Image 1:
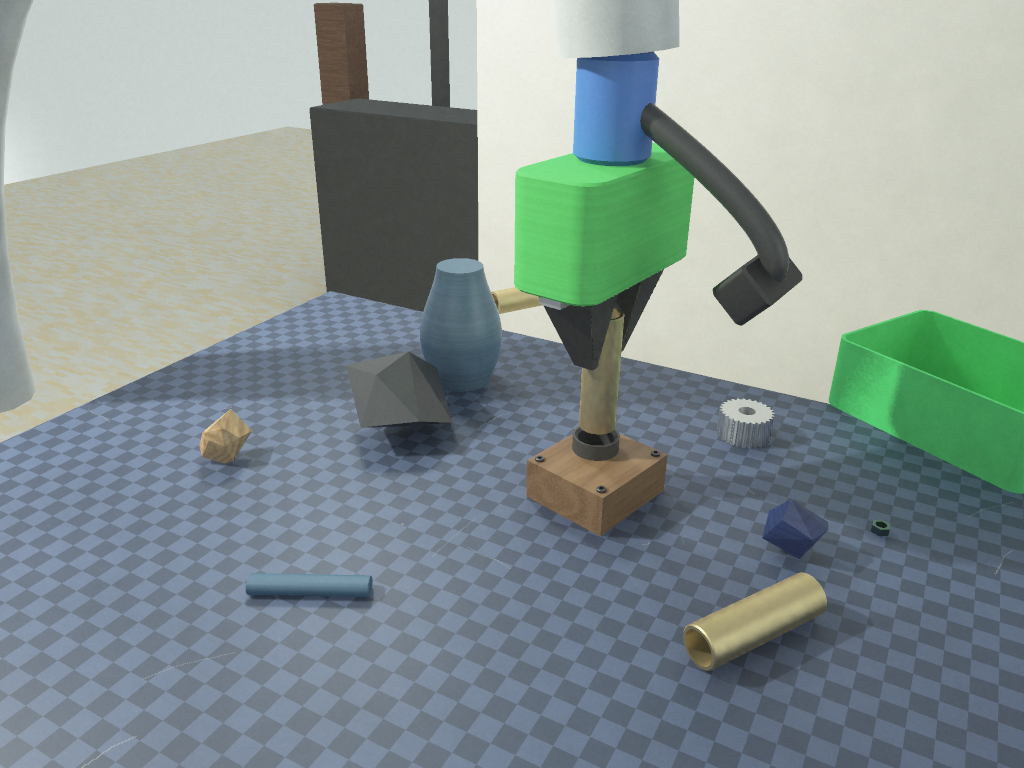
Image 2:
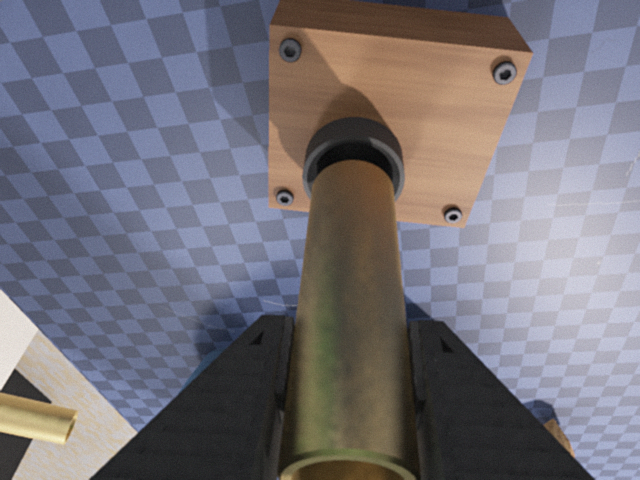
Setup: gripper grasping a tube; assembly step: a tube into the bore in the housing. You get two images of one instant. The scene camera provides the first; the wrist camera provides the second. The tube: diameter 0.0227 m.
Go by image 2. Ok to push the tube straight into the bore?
Yes. It's lined up and straight, so slide it straight in.
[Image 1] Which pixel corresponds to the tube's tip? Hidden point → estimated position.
(597, 425)
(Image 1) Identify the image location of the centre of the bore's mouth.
(596, 434)
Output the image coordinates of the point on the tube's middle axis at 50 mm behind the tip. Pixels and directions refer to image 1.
(602, 352)
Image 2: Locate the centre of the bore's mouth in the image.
(353, 180)
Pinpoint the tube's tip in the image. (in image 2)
(352, 195)
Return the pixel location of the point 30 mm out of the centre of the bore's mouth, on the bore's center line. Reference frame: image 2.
(351, 253)
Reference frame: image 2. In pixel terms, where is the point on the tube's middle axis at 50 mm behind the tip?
(350, 348)
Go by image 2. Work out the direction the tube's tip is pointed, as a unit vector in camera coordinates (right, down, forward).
[0.06, -0.67, 0.74]
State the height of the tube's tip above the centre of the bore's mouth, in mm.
6.9 mm
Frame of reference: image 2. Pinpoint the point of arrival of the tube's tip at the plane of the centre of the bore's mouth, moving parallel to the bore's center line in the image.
(352, 180)
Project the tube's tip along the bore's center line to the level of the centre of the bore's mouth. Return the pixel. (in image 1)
(596, 434)
